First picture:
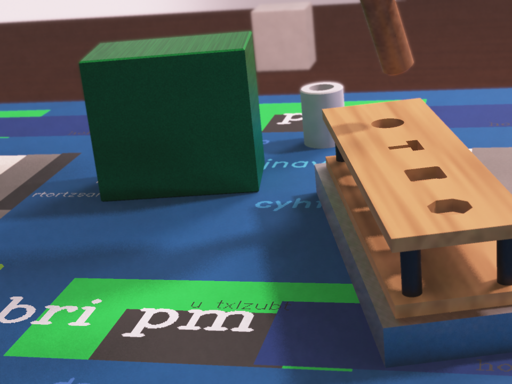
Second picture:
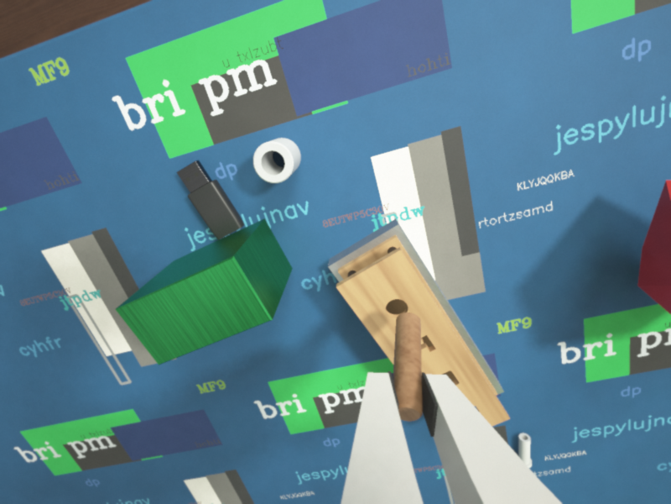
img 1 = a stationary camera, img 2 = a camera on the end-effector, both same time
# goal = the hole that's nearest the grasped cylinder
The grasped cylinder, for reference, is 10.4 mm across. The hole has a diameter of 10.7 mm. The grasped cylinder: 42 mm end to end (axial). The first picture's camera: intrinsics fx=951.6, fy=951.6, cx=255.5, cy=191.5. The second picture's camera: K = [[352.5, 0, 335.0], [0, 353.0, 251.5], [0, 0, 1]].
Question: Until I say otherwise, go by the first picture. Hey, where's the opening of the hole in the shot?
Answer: [387, 123]
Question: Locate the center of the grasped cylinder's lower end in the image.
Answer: [398, 68]
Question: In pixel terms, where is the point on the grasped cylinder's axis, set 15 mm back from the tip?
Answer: [385, 27]
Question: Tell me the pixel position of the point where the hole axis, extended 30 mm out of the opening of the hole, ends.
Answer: [382, 31]
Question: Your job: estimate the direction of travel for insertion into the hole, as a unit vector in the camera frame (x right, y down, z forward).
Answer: [0.10, 0.93, 0.35]
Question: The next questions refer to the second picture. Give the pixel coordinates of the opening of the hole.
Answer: [396, 308]
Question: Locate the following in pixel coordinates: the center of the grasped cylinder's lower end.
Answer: [408, 319]
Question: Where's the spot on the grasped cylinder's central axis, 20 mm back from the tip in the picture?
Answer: [407, 359]
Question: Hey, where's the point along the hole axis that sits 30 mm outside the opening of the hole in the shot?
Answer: [405, 347]
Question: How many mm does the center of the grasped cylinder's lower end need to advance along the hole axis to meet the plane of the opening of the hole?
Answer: 17.1 mm
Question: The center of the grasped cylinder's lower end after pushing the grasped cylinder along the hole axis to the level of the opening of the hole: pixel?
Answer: [403, 299]
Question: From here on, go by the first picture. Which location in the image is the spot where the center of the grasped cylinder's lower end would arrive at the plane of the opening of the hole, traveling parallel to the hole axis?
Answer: [400, 119]
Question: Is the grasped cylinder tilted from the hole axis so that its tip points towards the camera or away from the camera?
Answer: Away
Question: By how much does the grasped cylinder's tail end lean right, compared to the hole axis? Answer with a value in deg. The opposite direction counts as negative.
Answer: -13
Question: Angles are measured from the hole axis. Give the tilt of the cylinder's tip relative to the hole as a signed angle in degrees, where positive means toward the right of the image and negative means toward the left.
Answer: +13°
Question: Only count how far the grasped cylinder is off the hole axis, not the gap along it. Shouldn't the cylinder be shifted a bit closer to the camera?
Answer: Yes
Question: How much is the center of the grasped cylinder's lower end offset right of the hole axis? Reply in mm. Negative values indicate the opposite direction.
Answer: 4.4
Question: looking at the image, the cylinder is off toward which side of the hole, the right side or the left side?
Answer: the right side
